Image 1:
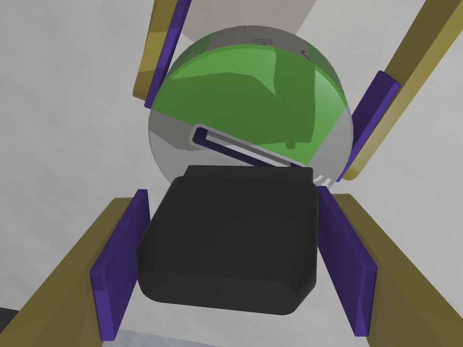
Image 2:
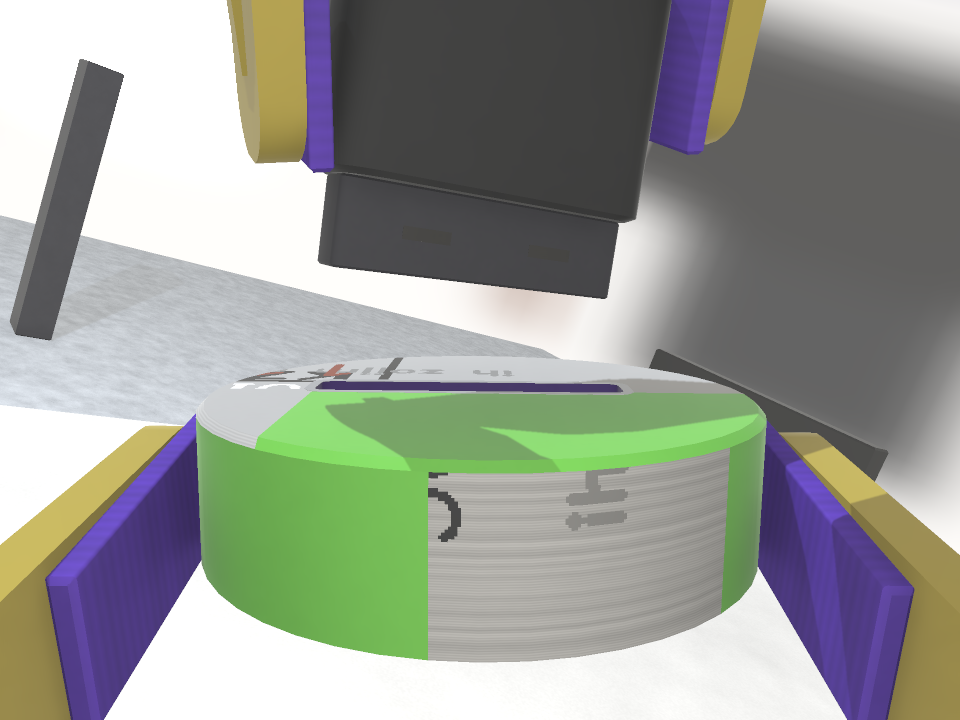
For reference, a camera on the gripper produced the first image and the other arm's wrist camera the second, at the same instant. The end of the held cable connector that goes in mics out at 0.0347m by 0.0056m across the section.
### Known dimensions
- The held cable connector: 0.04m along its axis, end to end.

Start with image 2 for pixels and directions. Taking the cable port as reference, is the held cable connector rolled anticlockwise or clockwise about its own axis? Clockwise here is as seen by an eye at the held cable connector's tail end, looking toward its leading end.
Anticlockwise
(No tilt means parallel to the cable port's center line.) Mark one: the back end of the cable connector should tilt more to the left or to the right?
left
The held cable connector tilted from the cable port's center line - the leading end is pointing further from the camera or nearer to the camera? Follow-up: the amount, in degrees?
0°
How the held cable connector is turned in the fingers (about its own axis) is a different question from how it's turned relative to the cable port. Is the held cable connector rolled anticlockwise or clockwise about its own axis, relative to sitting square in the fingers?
Anticlockwise
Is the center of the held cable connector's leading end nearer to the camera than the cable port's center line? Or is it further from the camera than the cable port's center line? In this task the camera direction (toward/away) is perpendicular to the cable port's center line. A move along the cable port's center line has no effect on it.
Nearer
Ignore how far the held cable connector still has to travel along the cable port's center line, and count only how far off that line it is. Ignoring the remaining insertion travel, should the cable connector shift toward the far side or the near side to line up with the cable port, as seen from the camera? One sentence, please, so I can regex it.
It should shift toward the far side.
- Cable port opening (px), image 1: (248, 154)
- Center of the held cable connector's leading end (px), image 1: (248, 173)
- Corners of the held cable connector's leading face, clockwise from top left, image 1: (187, 164), (313, 166), (313, 183), (190, 180)
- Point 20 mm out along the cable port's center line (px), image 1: (245, 198)
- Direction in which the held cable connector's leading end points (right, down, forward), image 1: [0.20, -0.57, 0.80]
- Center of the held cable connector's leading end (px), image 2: (472, 282)
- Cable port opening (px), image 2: (469, 386)
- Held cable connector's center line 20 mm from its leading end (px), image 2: (498, 98)
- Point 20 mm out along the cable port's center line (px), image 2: (470, 212)
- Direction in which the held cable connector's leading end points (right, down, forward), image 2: [-0.14, 0.98, 0.13]
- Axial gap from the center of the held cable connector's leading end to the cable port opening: 12.2 mm
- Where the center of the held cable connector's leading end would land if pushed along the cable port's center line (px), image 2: (471, 390)
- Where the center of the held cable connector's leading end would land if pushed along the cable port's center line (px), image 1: (250, 149)
